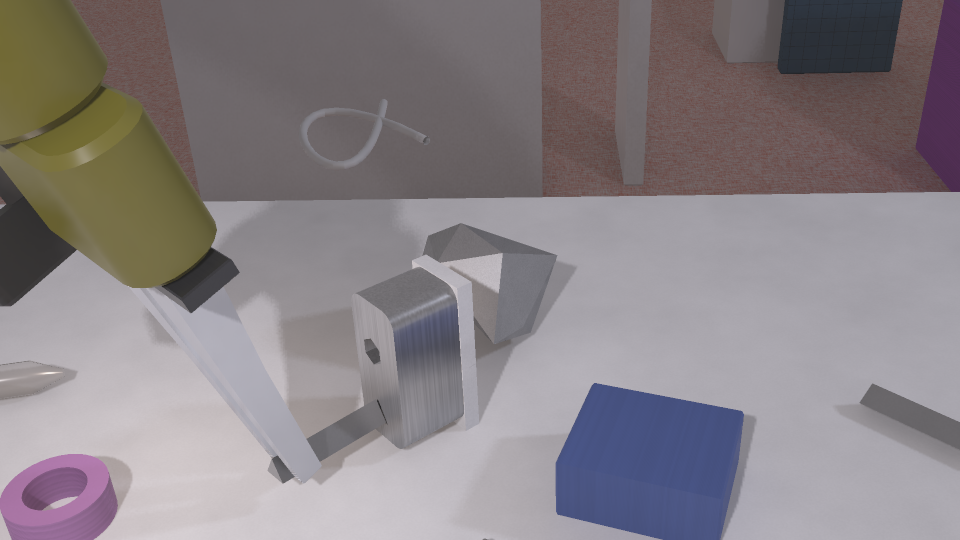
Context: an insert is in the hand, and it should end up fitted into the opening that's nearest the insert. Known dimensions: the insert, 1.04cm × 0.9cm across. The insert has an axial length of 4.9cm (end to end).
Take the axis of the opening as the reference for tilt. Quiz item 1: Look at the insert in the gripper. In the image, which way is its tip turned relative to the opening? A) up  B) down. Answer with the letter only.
A

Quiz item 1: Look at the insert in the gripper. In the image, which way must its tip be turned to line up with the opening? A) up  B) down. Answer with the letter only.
B

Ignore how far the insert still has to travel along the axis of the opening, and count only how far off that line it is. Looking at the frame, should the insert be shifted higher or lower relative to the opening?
Lower

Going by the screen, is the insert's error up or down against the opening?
The error is up on the screen.

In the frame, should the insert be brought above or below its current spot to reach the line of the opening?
Below

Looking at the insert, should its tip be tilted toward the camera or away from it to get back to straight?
toward

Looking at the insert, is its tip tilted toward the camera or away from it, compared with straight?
away
